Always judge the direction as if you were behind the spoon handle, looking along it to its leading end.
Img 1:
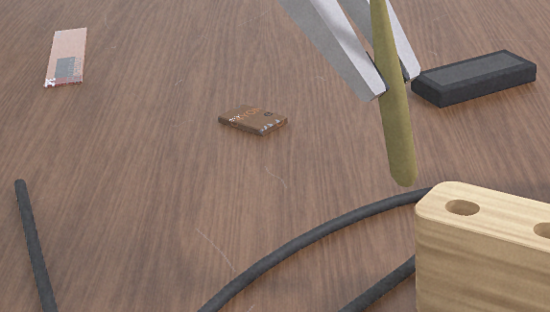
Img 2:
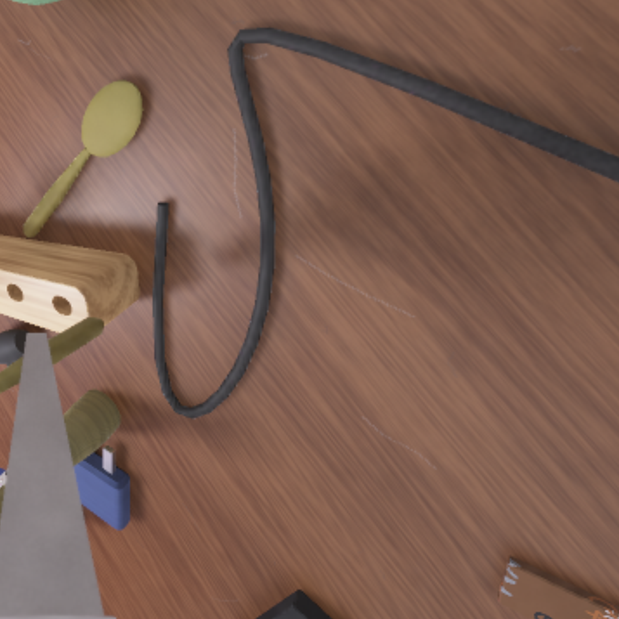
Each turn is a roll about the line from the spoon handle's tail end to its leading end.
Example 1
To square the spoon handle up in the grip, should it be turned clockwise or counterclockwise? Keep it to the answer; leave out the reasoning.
Clockwise

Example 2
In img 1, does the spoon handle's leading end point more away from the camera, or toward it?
Away
